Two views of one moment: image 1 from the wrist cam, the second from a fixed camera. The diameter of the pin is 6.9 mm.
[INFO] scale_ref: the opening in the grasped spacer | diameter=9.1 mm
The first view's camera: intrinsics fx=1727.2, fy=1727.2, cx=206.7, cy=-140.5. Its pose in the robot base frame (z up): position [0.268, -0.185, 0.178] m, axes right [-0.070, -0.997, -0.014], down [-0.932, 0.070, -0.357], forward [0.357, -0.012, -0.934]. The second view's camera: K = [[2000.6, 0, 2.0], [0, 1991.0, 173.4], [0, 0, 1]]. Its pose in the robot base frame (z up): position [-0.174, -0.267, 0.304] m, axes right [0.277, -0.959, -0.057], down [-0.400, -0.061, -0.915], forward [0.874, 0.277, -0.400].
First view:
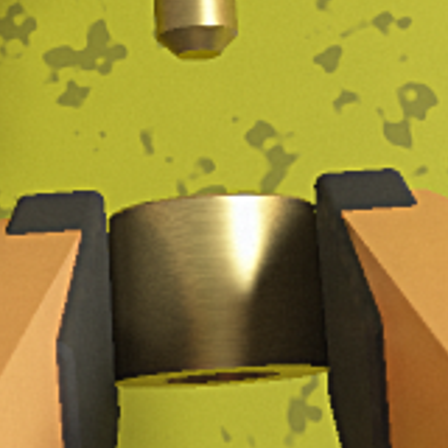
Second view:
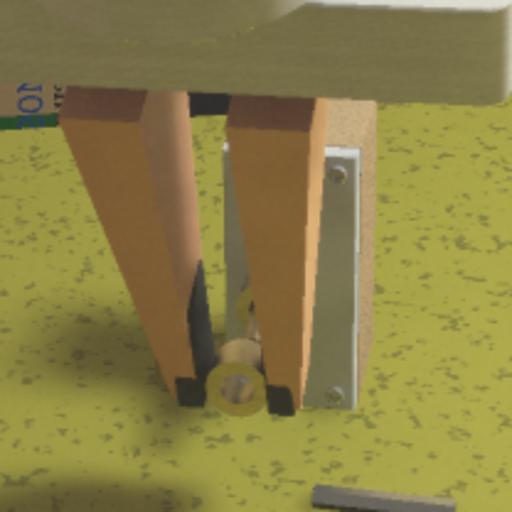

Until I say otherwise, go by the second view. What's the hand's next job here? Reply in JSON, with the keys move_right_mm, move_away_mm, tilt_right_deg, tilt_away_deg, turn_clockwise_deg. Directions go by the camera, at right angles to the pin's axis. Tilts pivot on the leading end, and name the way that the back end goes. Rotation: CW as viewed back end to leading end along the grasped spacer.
{"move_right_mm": -0.1, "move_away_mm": 0.2, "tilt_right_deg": 0, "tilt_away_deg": 0, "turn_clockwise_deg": 0}
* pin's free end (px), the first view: [198, 55]
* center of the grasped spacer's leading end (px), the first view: [211, 211]
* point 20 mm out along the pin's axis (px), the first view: [215, 302]
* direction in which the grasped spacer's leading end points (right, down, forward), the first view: [-0.07, -0.93, 0.36]
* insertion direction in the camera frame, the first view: [-0.07, -0.93, 0.36]
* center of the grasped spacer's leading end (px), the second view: [245, 366]
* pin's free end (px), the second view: [253, 343]
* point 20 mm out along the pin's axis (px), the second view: [240, 379]
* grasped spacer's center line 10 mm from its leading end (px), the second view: [239, 384]
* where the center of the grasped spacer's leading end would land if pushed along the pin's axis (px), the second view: [253, 343]
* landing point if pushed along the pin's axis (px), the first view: [200, 54]
